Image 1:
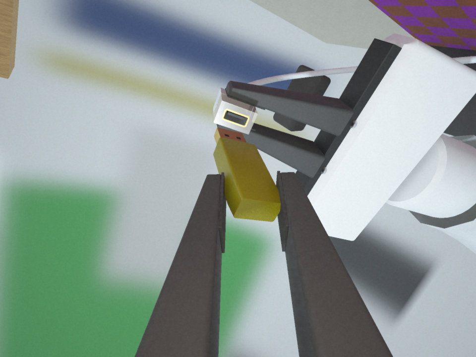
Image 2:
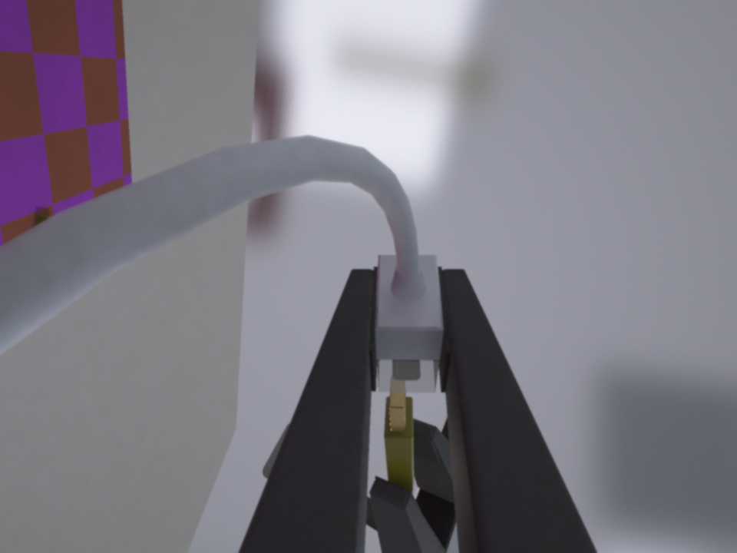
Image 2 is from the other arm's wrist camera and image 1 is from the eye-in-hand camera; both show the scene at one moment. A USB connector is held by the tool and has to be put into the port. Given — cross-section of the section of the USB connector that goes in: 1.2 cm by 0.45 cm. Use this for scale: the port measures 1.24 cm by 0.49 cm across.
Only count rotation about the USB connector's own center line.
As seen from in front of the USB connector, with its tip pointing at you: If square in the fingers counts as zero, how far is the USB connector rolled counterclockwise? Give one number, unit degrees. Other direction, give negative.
23.4
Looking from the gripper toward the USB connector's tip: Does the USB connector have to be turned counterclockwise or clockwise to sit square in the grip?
counterclockwise
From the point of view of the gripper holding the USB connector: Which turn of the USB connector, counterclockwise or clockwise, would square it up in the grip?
counterclockwise
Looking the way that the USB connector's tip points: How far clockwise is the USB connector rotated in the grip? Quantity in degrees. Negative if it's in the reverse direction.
23.4
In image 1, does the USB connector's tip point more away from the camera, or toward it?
away
